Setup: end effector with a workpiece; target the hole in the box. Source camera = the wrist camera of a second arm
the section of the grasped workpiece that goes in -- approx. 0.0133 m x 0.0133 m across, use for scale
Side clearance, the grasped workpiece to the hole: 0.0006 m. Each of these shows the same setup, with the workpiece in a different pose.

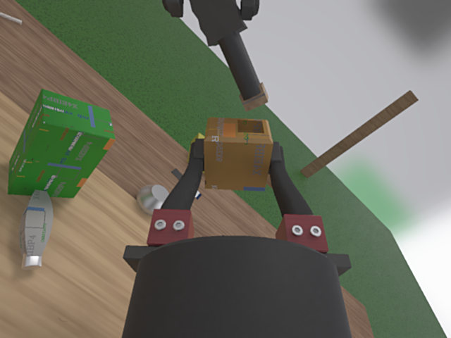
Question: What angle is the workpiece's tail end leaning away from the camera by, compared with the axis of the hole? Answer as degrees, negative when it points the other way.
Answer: 12.9
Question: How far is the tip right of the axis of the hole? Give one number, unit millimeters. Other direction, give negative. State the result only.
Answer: 3
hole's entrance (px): (250, 126)
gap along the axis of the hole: 9 mm

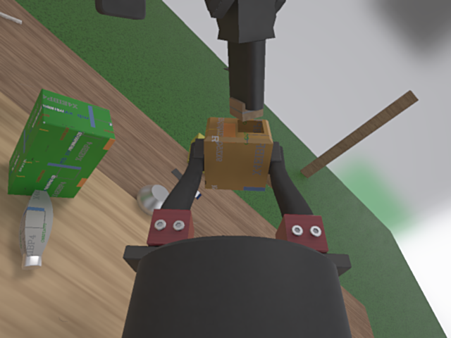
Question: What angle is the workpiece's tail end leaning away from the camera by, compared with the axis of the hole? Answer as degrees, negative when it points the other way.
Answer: 4.3
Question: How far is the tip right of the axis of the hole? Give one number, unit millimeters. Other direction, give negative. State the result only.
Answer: -3
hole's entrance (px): (250, 126)
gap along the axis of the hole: 6 mm

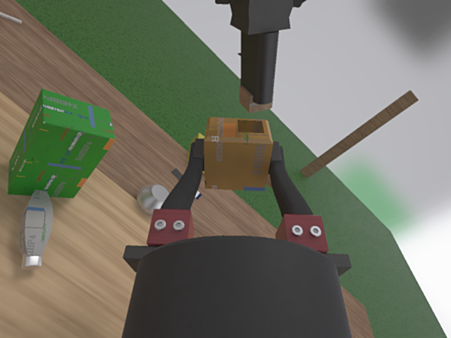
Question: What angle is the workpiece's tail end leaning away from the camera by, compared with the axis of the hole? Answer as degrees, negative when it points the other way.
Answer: -3.4
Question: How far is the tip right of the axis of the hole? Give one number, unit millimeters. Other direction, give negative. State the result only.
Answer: 1
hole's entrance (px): (250, 126)
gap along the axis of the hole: 12 mm

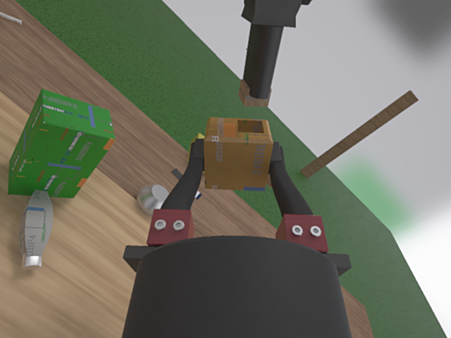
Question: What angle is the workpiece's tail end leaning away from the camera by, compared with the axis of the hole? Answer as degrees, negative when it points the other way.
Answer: 1.2
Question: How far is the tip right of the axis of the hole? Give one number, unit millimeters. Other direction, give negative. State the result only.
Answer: 0
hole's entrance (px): (250, 126)
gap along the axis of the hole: 13 mm

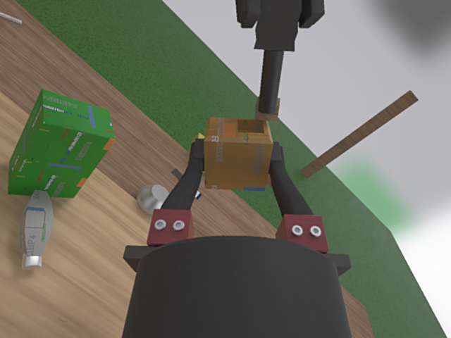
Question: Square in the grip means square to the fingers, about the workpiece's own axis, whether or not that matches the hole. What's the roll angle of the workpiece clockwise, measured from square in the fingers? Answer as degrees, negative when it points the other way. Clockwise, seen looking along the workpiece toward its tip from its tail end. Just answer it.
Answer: 24.5
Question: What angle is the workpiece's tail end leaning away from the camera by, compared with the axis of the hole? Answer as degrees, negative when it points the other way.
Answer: 3.1
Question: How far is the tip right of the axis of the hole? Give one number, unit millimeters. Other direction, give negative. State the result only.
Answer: 9
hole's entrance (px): (250, 126)
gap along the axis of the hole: 1 mm
